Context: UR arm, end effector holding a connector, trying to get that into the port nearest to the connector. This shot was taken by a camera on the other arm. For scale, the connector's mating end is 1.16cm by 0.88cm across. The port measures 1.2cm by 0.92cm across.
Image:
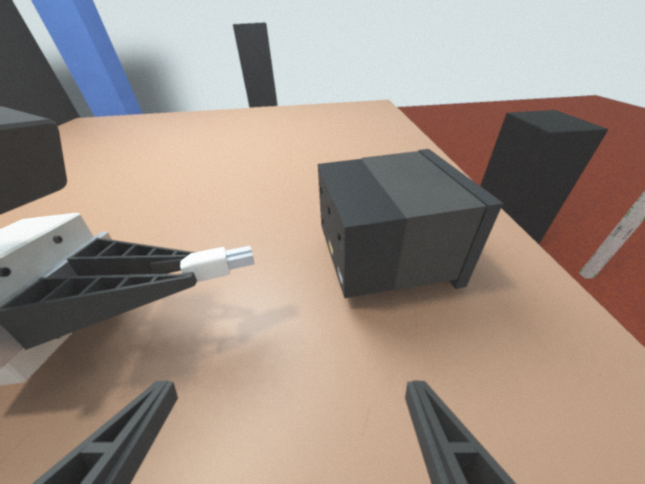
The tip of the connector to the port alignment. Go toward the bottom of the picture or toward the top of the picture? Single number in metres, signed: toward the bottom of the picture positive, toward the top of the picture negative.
-0.0002

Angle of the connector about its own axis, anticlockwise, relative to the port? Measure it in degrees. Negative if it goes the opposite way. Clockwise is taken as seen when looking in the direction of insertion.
10

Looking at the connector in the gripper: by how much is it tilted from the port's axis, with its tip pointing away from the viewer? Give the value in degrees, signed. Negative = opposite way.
11

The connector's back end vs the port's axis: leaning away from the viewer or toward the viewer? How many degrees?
toward, 11°

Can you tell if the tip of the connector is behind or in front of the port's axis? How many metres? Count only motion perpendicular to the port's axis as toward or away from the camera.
Hard to tell from this view: probably between 0.0110 m in front and 0.0050 m behind. A closer look or another angle would help.

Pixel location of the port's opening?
[339, 241]

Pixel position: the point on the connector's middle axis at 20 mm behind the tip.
[218, 262]

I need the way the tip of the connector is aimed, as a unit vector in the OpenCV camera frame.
[0.93, -0.21, 0.31]

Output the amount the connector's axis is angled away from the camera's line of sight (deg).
87°

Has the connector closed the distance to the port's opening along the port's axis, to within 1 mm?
no

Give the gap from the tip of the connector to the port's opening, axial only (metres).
0.0561 m

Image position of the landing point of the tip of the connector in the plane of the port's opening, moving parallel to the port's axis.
[339, 241]

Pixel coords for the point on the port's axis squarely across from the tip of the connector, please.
[252, 255]
